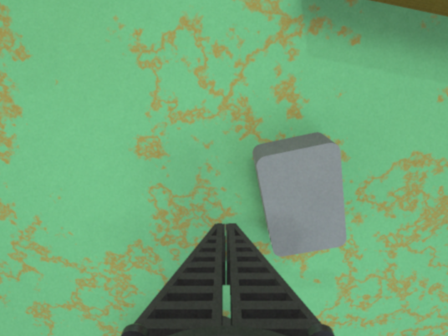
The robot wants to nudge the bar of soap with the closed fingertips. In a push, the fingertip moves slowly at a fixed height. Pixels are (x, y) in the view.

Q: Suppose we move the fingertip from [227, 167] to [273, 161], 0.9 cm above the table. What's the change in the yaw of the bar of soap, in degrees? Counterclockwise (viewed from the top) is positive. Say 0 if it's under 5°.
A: -20
